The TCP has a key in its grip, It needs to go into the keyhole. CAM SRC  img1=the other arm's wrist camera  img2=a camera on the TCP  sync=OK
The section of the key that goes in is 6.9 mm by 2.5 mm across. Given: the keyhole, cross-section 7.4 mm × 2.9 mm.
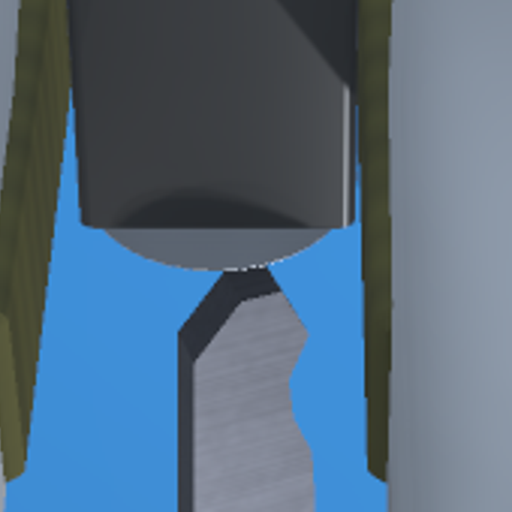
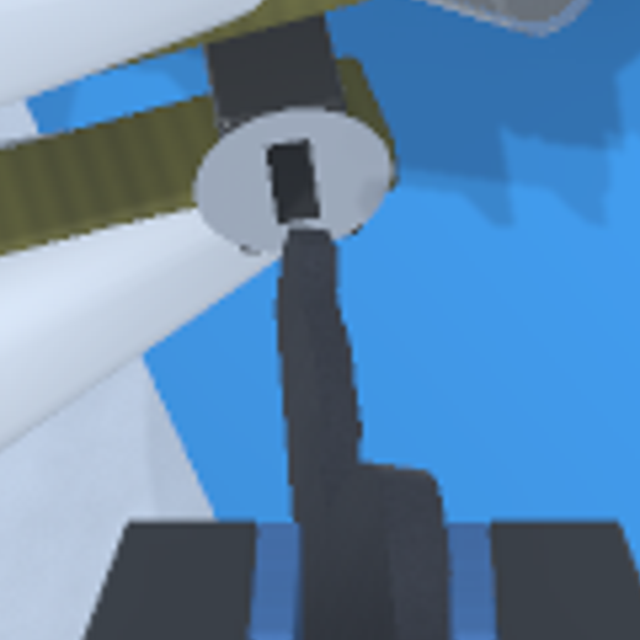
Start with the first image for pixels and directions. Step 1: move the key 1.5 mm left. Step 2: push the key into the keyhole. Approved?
No. Tilt the key's back end 4.8 deg away from the camera, pivoting on its tip. Roll it 21.9 deg counterclockwise, as seen from its back end. Then make that move, and push it straight in.
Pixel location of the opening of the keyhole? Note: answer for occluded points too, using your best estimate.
(220, 174)
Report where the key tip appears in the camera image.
(252, 281)
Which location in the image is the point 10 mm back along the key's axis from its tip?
(250, 443)
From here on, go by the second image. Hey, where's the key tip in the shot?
(305, 238)
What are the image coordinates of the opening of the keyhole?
(293, 181)
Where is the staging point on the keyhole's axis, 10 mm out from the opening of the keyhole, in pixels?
(316, 292)
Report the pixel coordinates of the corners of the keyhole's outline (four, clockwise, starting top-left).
(264, 145), (309, 137), (321, 217), (277, 225)
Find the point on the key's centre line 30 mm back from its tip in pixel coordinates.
(341, 626)
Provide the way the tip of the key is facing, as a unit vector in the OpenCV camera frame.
[-0.08, -0.72, 0.69]
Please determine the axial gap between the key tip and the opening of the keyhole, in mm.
6.6 mm
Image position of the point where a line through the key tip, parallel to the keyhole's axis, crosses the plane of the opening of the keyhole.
(290, 166)
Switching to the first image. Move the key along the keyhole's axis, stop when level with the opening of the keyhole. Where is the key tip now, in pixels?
(251, 175)
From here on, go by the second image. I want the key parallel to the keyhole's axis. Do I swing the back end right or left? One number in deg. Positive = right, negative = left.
4.9
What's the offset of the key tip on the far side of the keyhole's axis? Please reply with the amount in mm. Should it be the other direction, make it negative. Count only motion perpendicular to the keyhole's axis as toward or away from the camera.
-1.5
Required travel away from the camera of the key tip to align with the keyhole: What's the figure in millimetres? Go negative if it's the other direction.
1.5
